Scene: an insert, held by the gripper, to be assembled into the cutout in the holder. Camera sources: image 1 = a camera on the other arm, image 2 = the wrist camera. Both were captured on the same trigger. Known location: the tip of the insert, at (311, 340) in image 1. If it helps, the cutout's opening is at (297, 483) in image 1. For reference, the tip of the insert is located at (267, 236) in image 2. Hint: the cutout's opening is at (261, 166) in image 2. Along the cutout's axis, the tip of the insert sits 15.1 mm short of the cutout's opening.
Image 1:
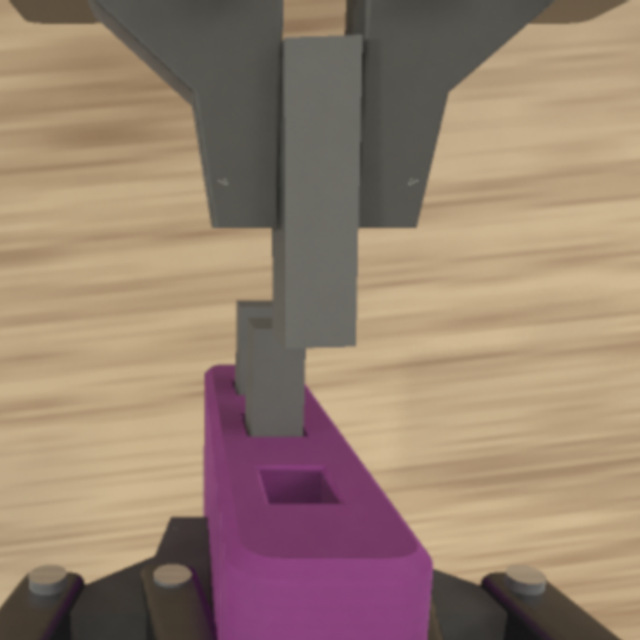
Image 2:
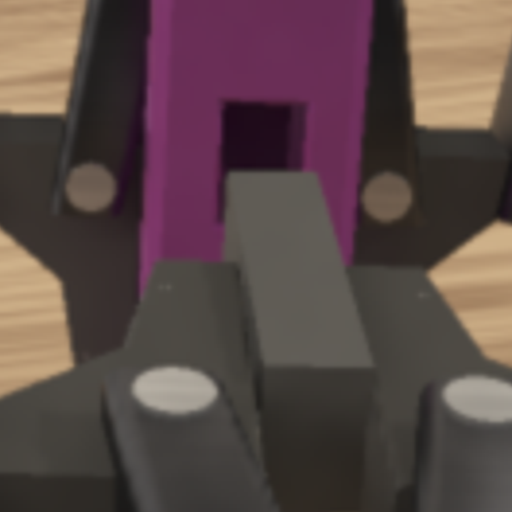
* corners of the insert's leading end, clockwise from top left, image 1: (272, 335), (334, 333), (356, 346), (285, 348)
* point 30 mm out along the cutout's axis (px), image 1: (309, 182)
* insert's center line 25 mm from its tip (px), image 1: (313, 66)
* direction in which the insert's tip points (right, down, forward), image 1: [0.03, 0.98, 0.21]
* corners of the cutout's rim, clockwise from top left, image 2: (222, 103), (308, 105), (299, 228), (216, 226)
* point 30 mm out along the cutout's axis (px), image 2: (294, 348)
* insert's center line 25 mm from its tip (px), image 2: (310, 430)
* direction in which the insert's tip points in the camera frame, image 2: [-0.03, -0.34, 0.94]
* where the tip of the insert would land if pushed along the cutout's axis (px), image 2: (254, 156)
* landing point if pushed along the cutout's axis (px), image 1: (305, 486)
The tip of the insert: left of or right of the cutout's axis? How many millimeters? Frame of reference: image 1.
right, 0.8 mm
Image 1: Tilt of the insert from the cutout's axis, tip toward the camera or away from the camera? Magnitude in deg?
toward, 1 degree
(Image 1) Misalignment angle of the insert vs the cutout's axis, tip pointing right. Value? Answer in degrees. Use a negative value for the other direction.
2
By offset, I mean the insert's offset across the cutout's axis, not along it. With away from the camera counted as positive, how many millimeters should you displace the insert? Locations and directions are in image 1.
0.8 mm
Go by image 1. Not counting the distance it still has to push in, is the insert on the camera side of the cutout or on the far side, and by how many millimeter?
On the camera side, 0.8 mm.
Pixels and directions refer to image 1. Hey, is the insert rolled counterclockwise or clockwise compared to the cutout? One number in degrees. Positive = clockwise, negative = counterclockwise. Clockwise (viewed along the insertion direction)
0
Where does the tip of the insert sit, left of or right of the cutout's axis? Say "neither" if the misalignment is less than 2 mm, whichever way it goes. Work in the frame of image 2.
neither
